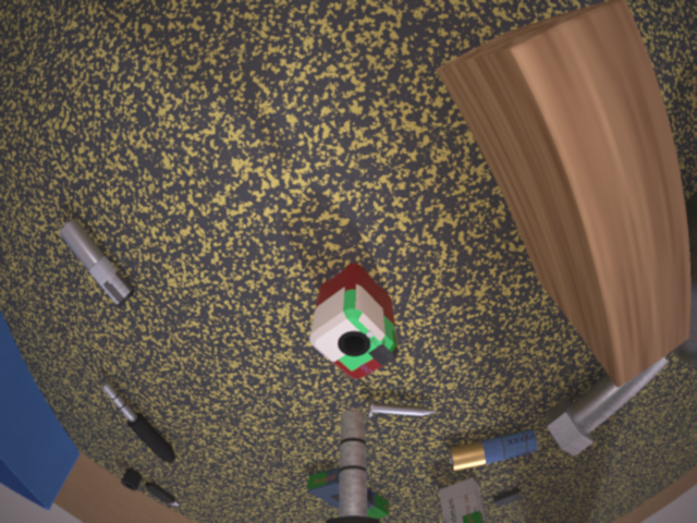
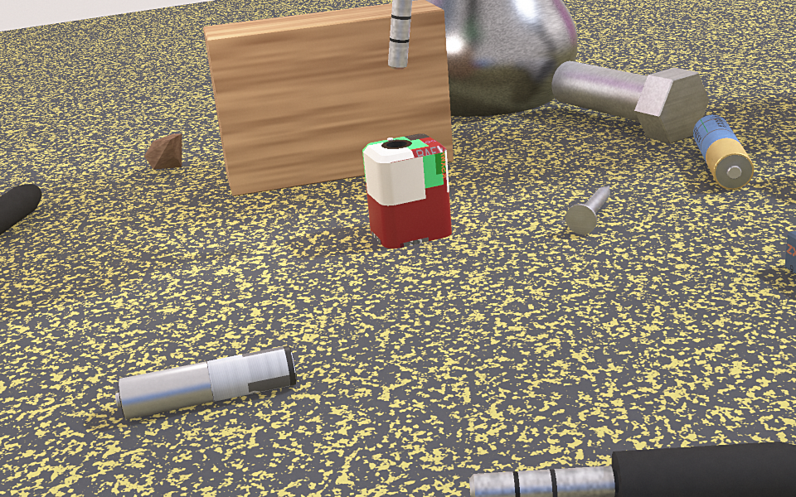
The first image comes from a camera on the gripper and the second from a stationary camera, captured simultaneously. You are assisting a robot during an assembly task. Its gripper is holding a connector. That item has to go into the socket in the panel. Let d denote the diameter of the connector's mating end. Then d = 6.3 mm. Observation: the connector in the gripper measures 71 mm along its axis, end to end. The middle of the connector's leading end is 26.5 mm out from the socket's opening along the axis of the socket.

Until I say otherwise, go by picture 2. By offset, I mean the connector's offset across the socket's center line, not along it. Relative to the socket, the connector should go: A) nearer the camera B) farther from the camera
B
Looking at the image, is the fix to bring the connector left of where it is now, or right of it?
The fix is to bring it left.
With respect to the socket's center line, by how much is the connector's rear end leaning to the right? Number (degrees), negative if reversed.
+9
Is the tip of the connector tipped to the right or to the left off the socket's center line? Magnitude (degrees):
9° left
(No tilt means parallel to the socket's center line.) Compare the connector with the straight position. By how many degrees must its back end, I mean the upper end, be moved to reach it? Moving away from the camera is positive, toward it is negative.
+2°
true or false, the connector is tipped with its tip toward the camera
false
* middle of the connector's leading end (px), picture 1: (352, 413)
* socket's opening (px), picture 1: (354, 344)
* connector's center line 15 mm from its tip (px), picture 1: (352, 464)
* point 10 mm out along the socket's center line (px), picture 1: (353, 365)
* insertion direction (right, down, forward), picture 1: [0.03, -0.44, 0.90]
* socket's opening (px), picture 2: (396, 144)
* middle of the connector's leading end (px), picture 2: (397, 67)
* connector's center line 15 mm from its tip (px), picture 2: (400, 22)
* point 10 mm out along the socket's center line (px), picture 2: (394, 116)
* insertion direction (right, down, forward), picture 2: [0.08, 0.91, 0.40]
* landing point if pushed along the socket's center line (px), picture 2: (403, 144)
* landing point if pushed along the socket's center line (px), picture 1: (354, 350)
